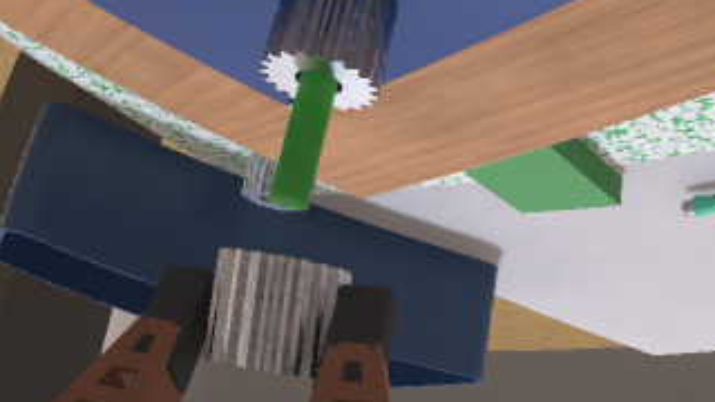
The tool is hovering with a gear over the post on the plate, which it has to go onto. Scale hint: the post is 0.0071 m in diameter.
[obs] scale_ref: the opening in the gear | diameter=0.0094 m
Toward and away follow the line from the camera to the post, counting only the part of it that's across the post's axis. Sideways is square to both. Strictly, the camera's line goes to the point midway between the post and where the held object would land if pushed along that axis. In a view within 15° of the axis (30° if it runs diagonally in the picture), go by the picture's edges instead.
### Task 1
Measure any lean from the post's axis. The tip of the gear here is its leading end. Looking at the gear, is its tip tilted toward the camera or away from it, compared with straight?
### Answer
toward
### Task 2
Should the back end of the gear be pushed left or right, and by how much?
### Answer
Left, 4°
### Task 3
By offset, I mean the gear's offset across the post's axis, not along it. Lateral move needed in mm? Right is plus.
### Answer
-2 mm
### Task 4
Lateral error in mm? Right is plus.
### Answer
2 mm
